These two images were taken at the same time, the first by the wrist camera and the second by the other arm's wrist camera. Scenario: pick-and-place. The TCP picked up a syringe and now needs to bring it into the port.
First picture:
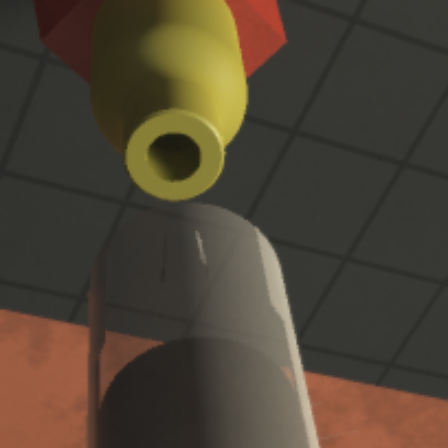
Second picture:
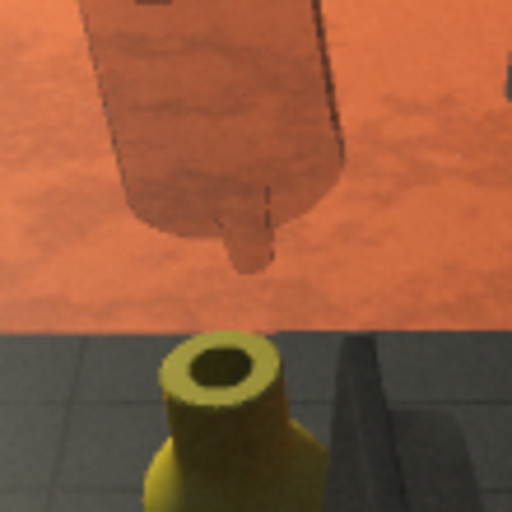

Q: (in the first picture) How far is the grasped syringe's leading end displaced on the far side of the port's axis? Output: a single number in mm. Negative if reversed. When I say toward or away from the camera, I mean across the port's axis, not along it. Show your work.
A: The first picture: tip at [181, 241], port at [174, 157]
The second picture: tip at [252, 261], port at [220, 367]
Let g be the gap along the axis, d the offset away from the first picture's camera, and s the offset to the right in the first picture
s ≈ 0.1 mm
In the first picture it looks 10.0 mm out along the axis: 0.46 g + 0.89 d = 10.0
In the second picture it looks 10.1 mm out along the axis: 0.76 g + 0.2 d + 0.61 s = 10.1
Solving: g = 11.9 mm, d = 5.1 mm
So: 5.1
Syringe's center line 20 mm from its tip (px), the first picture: [190, 328]
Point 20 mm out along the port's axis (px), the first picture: [180, 240]
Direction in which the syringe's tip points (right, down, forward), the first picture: [-0.11, -0.56, 0.82]
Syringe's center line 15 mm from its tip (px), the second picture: [227, 141]
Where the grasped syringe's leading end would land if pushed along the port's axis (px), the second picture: [265, 349]
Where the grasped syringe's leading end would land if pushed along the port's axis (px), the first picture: [178, 193]
